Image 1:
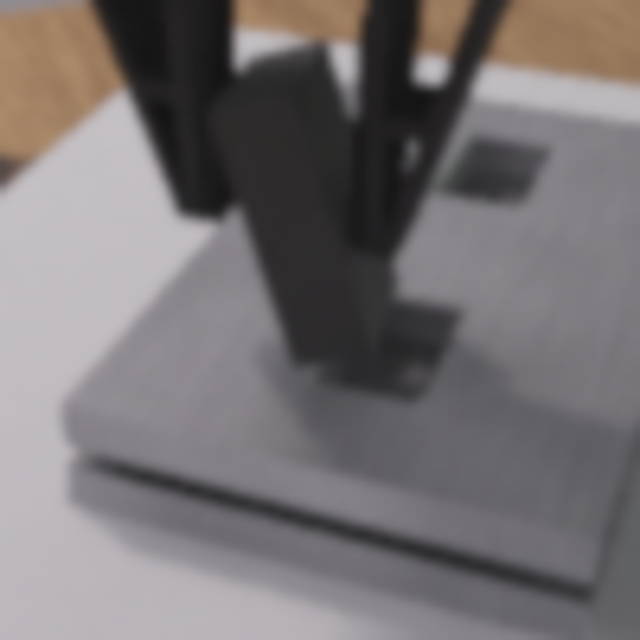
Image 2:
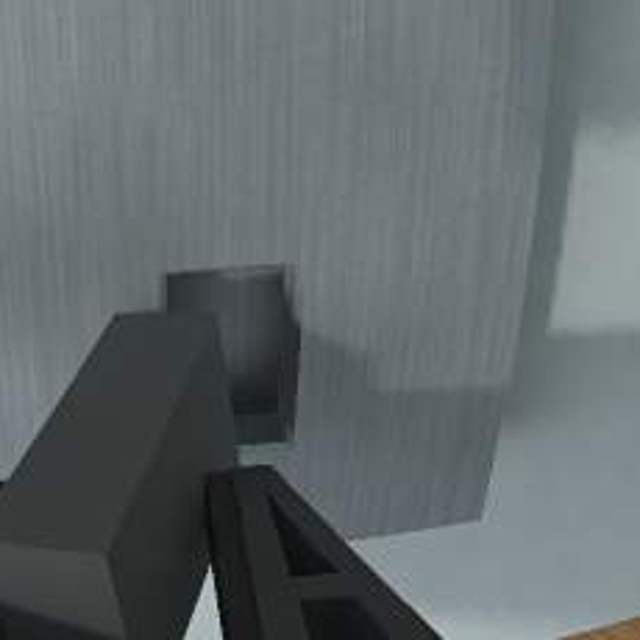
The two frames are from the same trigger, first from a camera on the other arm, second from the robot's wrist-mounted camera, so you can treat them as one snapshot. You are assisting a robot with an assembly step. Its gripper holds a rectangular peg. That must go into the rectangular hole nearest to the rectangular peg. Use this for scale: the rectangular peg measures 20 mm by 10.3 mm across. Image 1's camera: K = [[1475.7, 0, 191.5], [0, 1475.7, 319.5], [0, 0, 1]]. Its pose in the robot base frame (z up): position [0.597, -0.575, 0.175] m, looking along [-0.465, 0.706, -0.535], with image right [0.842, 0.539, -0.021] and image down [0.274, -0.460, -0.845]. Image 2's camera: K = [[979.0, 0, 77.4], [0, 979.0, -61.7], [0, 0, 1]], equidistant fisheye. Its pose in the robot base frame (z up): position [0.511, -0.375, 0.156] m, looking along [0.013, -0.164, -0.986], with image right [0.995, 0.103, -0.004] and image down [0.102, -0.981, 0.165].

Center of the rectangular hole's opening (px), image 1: (391, 341)
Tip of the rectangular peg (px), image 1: (348, 323)
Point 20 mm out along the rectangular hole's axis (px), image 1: (400, 201)
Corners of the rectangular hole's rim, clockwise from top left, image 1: (371, 289), (465, 308), (414, 401), (313, 377)
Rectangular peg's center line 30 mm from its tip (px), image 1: (278, 102)
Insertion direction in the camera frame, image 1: [0.02, 0.84, 0.54]
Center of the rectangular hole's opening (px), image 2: (230, 367)
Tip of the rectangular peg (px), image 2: (180, 397)
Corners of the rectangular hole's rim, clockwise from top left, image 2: (166, 277), (297, 268), (287, 445), (168, 455)
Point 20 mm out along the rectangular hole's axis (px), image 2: (261, 495)
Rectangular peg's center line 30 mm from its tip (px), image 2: (79, 607)
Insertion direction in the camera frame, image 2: [0.00, -0.16, 0.99]
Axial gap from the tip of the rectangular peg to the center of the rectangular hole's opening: 2.4 mm
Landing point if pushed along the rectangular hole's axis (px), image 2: (178, 383)
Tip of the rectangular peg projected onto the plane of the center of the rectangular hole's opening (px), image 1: (347, 339)
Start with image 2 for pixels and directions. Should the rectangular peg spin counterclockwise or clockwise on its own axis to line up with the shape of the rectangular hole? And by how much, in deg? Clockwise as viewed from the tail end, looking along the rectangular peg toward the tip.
Clockwise, 9°
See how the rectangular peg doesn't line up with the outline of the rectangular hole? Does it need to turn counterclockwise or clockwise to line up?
clockwise
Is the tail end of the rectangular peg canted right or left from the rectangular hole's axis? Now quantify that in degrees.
Left, 19°
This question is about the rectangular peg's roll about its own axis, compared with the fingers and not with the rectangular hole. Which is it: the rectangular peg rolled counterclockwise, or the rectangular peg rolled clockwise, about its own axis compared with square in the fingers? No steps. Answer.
Counterclockwise
